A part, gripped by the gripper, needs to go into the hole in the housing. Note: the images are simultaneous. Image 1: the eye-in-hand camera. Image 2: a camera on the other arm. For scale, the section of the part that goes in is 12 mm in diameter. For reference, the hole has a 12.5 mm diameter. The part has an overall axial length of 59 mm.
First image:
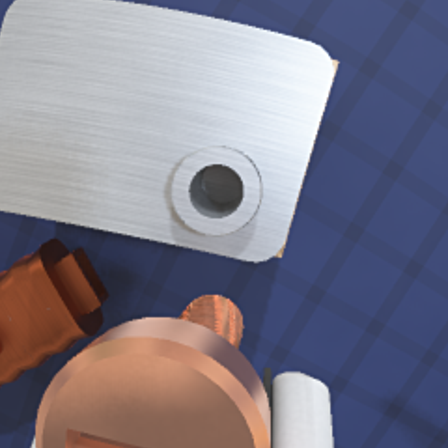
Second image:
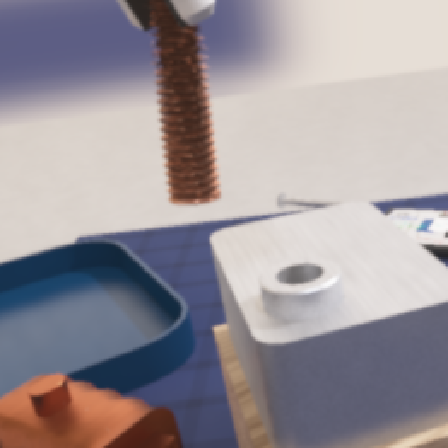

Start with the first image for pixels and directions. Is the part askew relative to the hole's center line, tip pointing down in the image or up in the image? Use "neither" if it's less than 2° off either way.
Down
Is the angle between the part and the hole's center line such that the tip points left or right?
Right
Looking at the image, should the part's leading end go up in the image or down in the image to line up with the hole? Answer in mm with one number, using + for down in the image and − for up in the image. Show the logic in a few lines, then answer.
Tip at (212, 324), hole at (216, 191)
Gap along the axis ≈ 26.5 mm
Pushed straight in, it lands at (219, 288)
Its miss has a component of 97.0 px down in the image
Scale that way ≈ 4.25 px/mm
Offset = 97.0 / 4.25 = 22.8 mm
Answer: -22.8
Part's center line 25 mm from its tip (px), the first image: (194, 360)
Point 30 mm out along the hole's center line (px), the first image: (206, 206)
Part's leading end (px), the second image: (195, 199)
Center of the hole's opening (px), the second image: (299, 273)
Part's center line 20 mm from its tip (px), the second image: (185, 108)
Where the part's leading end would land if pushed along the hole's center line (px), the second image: (217, 304)
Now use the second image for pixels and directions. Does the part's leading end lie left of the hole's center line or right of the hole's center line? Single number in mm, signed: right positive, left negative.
-21.0
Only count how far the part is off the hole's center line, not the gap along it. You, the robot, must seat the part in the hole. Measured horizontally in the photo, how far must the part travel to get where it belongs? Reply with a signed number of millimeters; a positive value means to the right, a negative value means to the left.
+21.0 mm
